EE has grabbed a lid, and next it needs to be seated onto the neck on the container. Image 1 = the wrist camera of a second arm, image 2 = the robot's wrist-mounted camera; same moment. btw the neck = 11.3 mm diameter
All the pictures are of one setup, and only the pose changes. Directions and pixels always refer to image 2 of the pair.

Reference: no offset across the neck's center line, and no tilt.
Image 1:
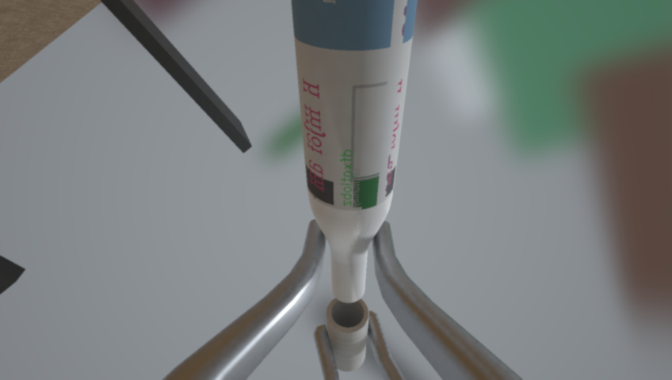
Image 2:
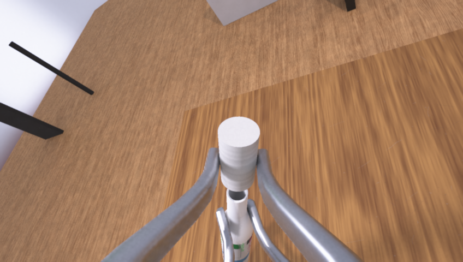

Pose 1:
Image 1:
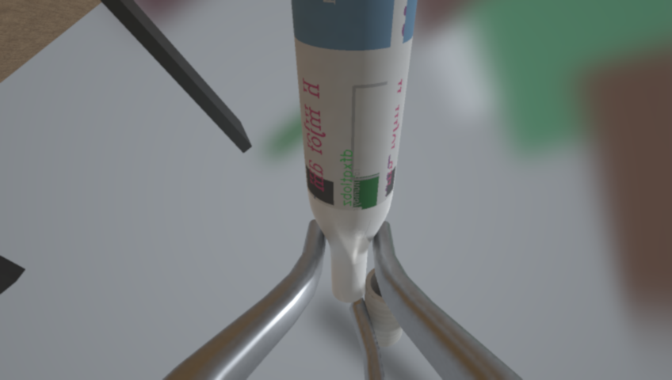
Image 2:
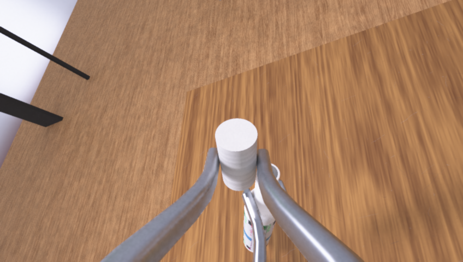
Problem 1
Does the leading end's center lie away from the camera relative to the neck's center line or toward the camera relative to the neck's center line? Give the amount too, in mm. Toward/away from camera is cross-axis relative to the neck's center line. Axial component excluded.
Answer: toward, 3.5 mm

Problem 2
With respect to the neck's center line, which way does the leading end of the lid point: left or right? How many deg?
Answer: right, 2 degrees

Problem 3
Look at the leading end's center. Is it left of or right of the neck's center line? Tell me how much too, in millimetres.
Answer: left, 13.6 mm

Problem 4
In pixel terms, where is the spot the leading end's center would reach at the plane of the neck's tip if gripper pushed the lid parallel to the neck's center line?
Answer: [239, 176]

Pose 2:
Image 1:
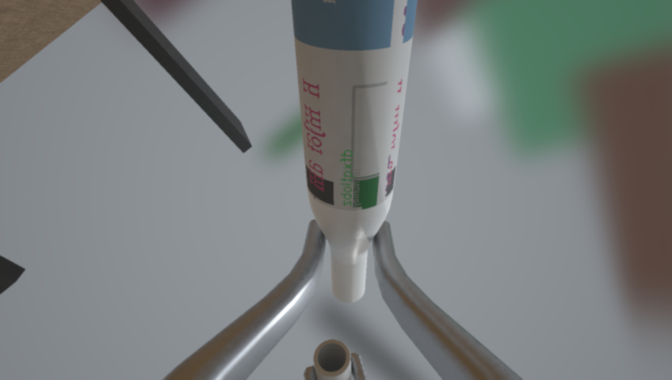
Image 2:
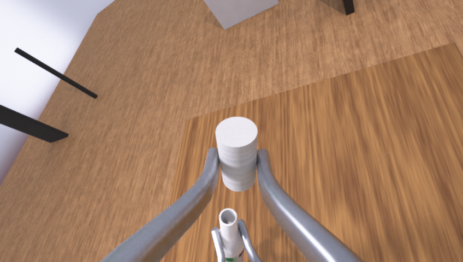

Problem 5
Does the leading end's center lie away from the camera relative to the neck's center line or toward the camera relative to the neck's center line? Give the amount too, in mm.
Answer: toward, 0.7 mm

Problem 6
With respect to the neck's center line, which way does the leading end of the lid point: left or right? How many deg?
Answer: right, 2 degrees

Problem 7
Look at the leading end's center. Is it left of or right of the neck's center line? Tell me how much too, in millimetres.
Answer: right, 6.7 mm

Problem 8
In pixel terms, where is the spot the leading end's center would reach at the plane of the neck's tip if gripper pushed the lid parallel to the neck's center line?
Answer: [239, 217]

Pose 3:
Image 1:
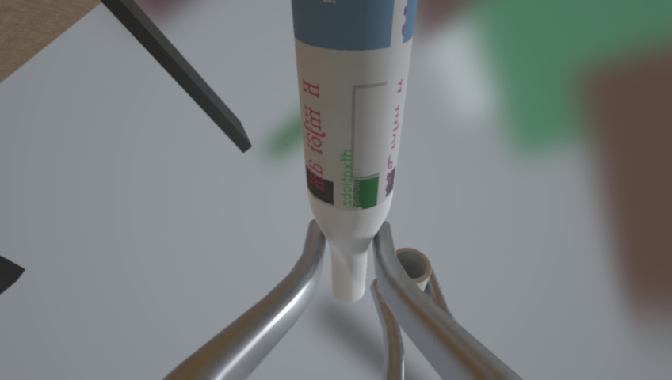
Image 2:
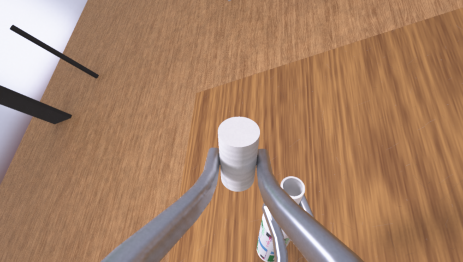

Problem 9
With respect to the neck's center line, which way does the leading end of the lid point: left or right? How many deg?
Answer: left, 1 degree

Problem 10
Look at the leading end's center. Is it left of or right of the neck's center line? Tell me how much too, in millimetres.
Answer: left, 25.8 mm

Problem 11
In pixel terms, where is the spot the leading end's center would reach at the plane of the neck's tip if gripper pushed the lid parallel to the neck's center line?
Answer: [237, 178]
